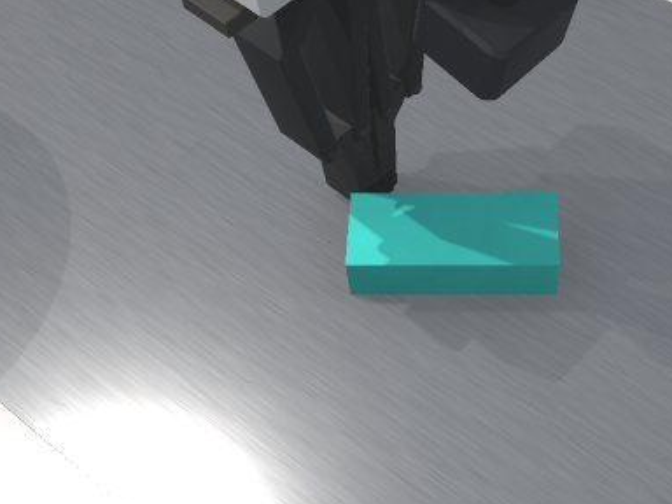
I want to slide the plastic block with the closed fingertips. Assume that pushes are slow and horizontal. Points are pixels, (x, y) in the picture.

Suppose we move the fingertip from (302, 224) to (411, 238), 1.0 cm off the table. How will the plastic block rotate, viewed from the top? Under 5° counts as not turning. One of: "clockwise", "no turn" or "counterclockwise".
no turn

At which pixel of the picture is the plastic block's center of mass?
(453, 243)

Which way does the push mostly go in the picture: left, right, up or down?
right
